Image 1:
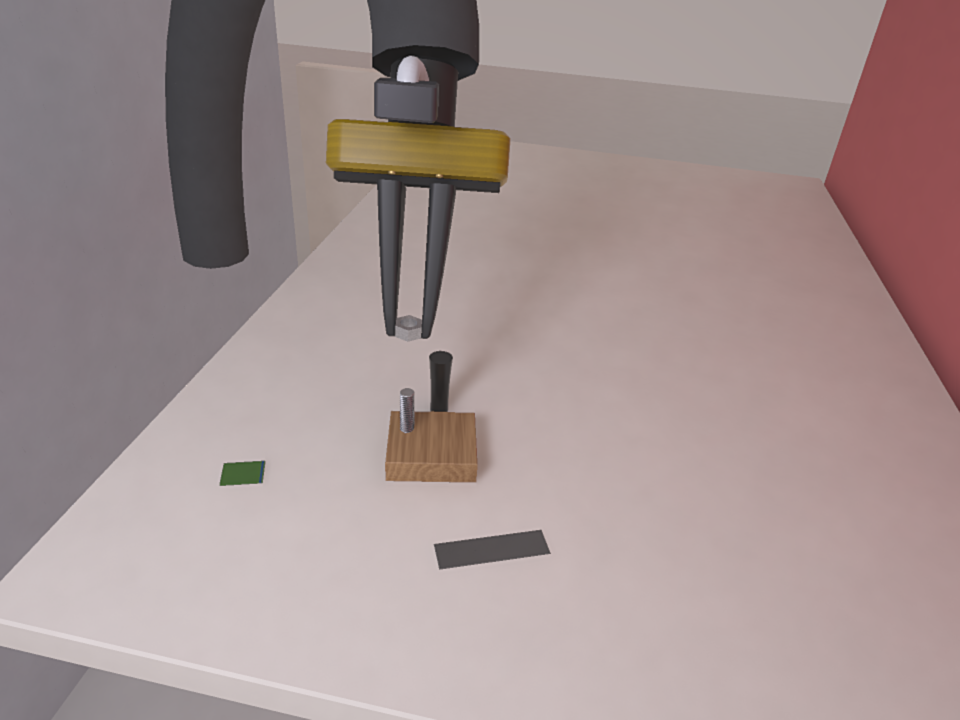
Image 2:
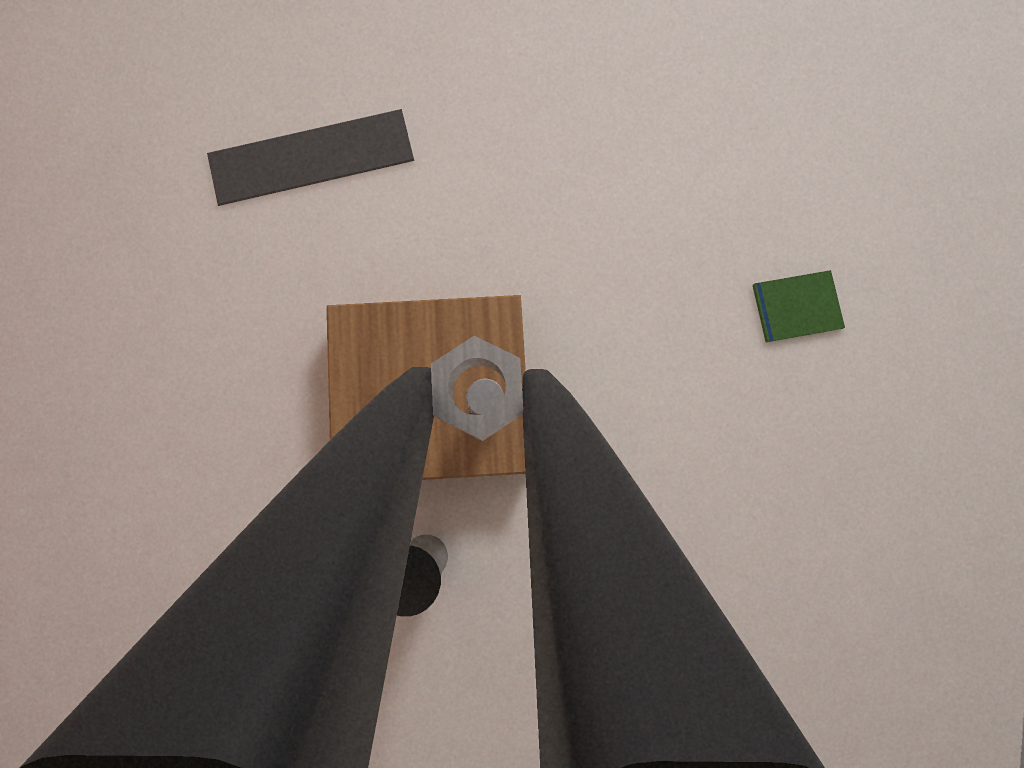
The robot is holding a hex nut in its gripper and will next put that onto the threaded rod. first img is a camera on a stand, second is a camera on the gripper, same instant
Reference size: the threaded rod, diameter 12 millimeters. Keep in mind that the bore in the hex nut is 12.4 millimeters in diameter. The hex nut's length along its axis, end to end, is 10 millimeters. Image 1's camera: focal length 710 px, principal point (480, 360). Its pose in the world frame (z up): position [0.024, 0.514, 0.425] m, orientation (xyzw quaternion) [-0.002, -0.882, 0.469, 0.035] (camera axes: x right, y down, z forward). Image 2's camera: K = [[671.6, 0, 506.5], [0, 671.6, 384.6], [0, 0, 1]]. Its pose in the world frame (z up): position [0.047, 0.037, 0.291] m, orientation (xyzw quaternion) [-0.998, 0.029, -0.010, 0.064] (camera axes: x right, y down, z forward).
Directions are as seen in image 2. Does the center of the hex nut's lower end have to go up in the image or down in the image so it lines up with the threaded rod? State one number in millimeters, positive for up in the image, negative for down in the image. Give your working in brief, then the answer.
Lower end at (479, 392), threaded rod at (485, 397)
Gap along the axis ≈ 51.4 mm
Pushed straight on, it lands at (484, 412)
Its miss has a component of 15.2 px down in the image
Scale that way ≈ 3.27 px/mm
Offset = 15.2 / 3.27 = 4.6 mm
Answer: 4.6
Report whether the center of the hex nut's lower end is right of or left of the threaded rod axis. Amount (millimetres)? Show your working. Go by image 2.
Lower end at (479, 392), threaded rod at (485, 397)
Gap along the axis ≈ 51.4 mm
Pushed straight on, it lands at (484, 412)
Its miss has a component of 0.9 px left
Scale that way ≈ 3.28 px/mm
Offset = 0.9 / 3.28 = 0.3 mm
Answer: left, 0.3 mm
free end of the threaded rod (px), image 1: (407, 392)
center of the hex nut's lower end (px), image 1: (408, 334)
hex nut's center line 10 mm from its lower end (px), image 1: (408, 322)
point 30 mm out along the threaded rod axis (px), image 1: (407, 360)
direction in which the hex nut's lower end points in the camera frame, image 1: [-0.10, 0.82, 0.57]
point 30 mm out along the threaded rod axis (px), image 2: (483, 384)
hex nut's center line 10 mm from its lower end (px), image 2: (476, 386)
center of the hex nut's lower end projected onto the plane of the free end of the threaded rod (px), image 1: (408, 388)
